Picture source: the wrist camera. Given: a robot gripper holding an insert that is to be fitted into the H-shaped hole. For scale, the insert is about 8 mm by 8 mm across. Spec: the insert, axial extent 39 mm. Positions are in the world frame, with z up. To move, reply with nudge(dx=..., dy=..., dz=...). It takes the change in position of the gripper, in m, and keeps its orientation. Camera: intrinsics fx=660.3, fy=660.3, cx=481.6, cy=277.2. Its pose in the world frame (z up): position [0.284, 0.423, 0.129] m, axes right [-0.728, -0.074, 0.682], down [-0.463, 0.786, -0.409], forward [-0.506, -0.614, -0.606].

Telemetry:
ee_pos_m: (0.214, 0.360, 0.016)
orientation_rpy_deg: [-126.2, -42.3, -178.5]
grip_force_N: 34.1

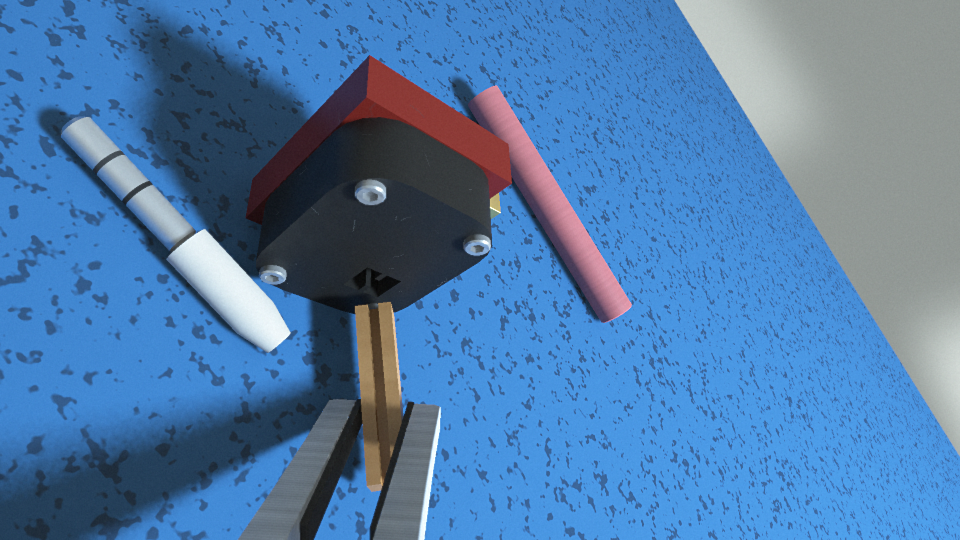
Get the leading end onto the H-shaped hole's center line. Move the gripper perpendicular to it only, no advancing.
nudge(dx=0.005, dy=0.001, dz=0.005)
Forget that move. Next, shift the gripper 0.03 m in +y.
nudge(dx=0.000, dy=0.030, dz=0.000)
